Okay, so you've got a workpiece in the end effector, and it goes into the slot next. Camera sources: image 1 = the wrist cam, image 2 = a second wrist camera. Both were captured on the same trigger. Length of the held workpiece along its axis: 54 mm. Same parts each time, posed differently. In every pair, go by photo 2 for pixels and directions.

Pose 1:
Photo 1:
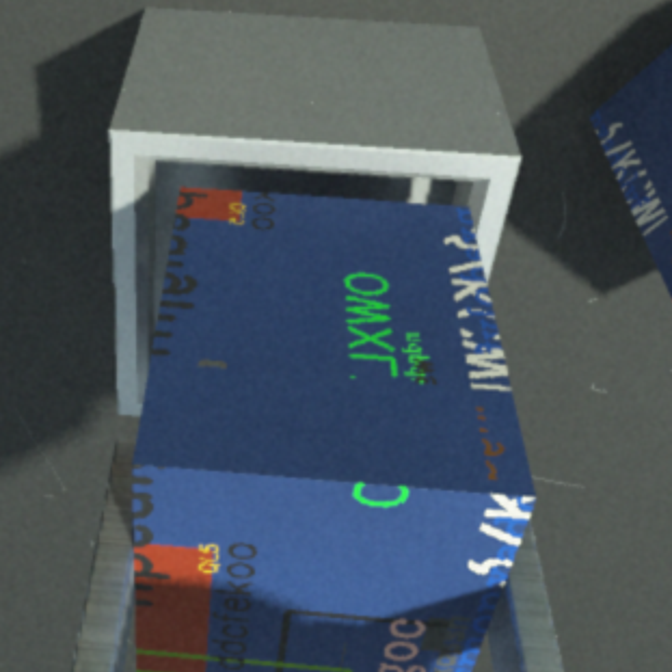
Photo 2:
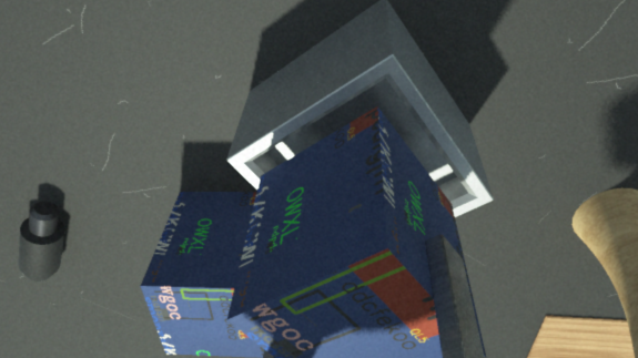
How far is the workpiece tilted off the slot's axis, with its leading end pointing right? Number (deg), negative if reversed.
0
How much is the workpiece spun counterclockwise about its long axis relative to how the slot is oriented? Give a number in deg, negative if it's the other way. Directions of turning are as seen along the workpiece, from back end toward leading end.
0
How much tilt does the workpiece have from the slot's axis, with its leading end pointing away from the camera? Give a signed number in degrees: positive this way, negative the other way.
0
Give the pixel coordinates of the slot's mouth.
x=360, y=180
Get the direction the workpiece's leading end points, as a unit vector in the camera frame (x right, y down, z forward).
[0.09, -0.63, 0.78]

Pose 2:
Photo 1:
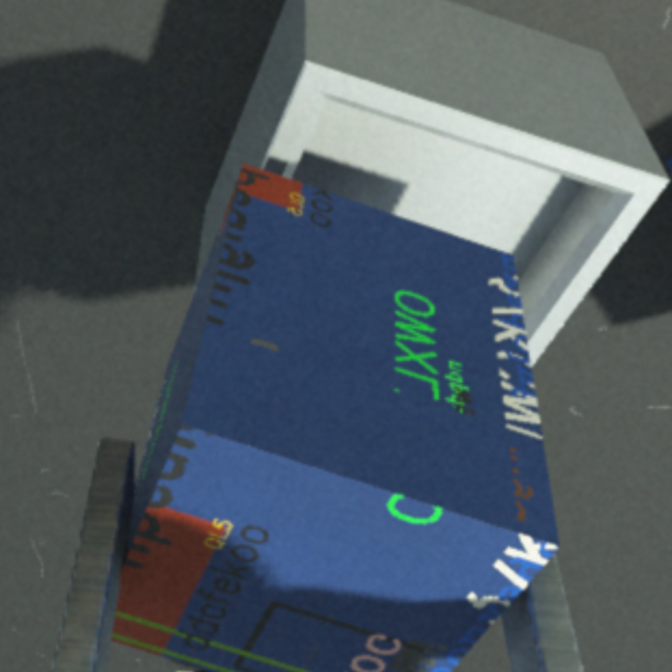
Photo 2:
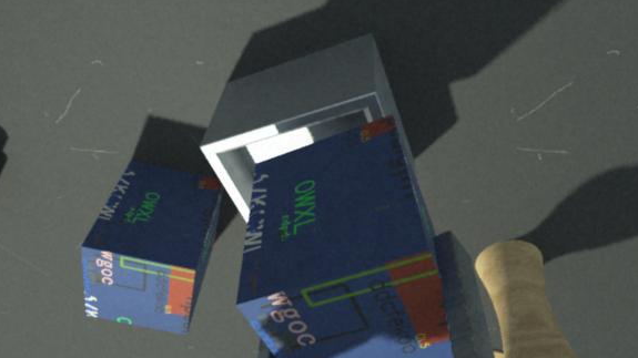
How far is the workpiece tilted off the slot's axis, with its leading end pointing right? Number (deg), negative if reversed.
-4
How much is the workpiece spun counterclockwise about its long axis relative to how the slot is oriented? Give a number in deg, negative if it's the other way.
1
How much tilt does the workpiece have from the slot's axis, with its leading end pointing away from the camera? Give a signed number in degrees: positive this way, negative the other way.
2
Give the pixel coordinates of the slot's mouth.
x=317, y=192
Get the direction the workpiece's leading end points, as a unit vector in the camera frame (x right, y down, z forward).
[0.01, -0.60, 0.80]
